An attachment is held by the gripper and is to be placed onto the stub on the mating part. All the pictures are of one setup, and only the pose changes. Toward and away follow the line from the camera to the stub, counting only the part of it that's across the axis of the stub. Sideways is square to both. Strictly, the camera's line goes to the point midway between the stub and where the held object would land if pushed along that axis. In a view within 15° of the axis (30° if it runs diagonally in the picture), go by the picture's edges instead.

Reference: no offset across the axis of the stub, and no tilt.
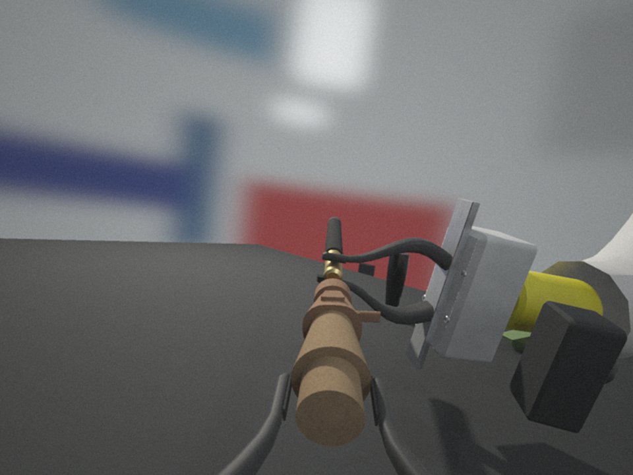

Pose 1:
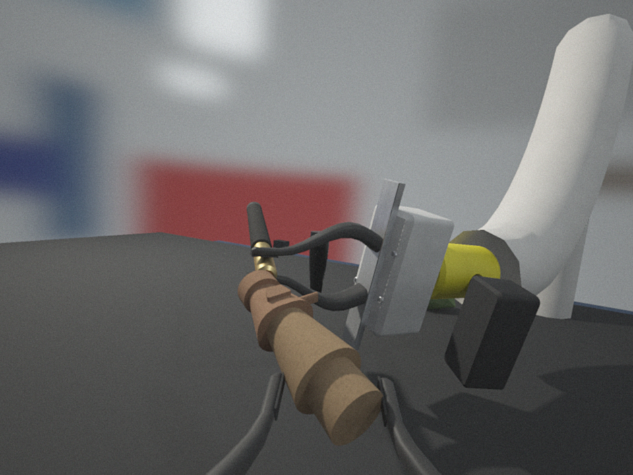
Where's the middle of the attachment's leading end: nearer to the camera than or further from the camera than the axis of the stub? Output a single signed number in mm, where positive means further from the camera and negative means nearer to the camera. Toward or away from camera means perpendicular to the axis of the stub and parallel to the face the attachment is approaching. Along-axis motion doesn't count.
-2.3
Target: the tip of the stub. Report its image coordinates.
(267, 276)

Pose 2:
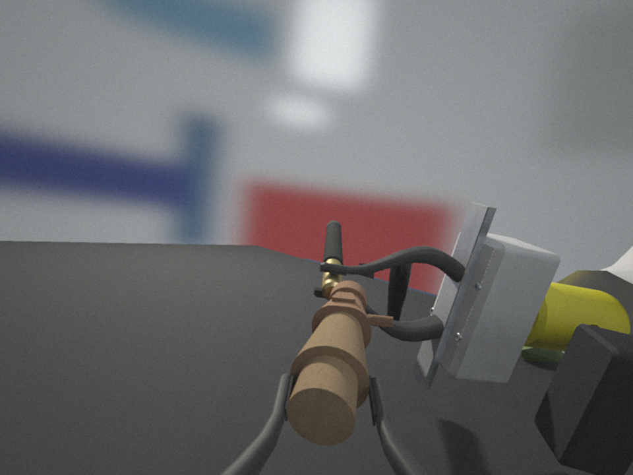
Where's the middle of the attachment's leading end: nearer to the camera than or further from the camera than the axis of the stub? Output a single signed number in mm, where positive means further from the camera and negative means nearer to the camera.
2.0
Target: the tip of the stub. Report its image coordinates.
(332, 292)

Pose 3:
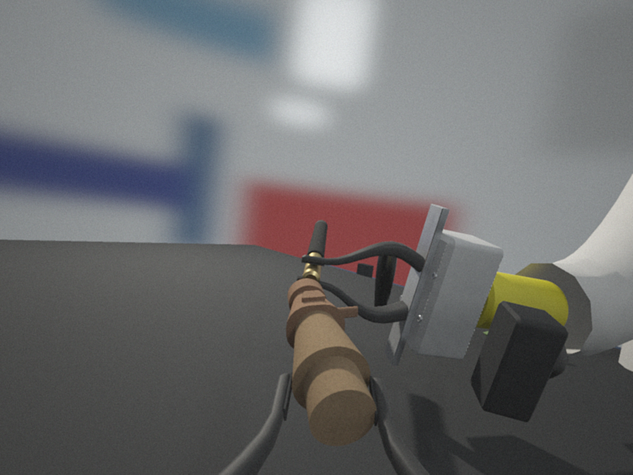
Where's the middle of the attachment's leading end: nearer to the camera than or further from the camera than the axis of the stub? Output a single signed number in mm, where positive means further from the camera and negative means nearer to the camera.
-6.4
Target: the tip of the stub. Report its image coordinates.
(310, 280)

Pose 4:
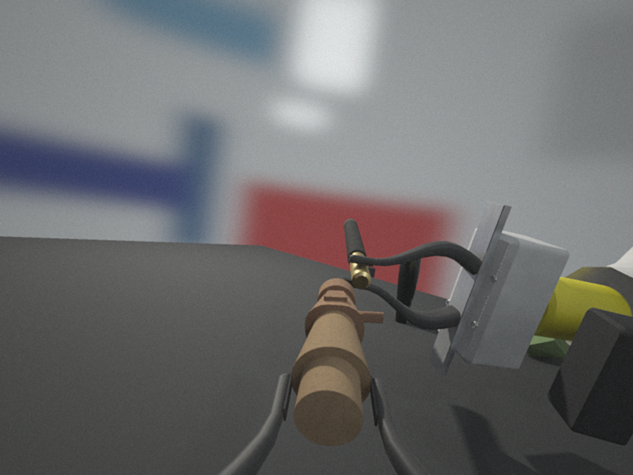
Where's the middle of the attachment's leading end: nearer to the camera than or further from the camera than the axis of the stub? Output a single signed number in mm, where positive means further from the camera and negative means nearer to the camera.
-1.9
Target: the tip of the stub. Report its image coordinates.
(361, 281)

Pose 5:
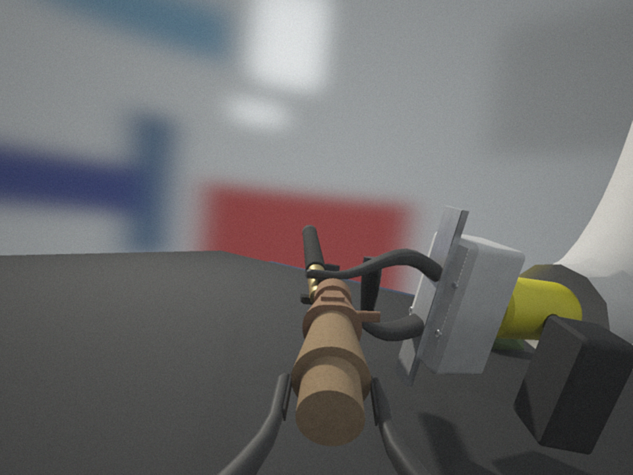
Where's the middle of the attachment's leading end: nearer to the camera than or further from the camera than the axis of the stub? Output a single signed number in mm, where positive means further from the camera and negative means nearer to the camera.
-1.7
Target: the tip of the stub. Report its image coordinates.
(320, 299)

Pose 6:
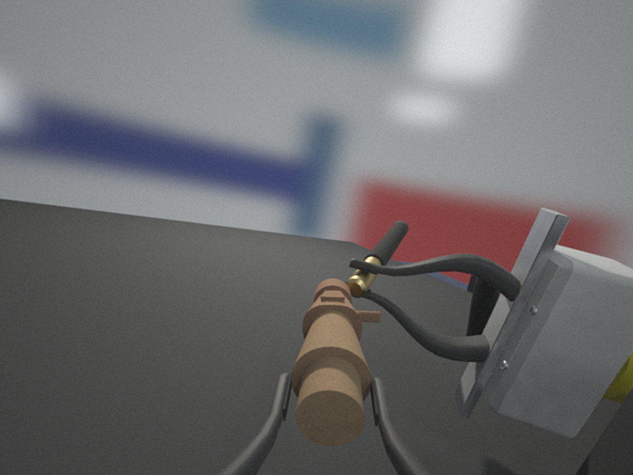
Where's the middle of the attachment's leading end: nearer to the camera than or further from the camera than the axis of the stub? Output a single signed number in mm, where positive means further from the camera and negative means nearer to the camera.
8.9
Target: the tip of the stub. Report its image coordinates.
(354, 289)

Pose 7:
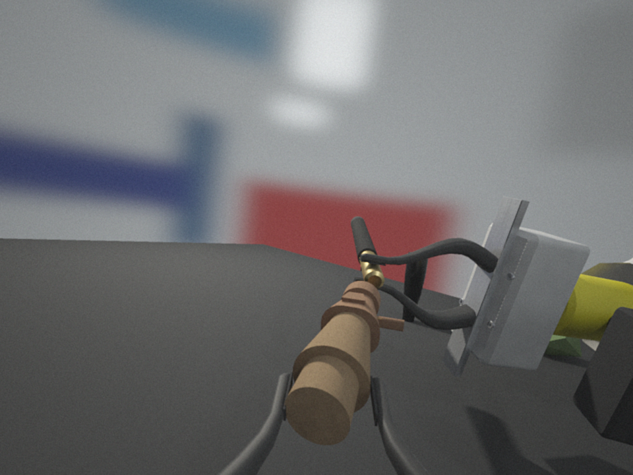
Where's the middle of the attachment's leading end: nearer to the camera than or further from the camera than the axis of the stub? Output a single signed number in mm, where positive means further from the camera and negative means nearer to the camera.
1.1
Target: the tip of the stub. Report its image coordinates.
(374, 281)
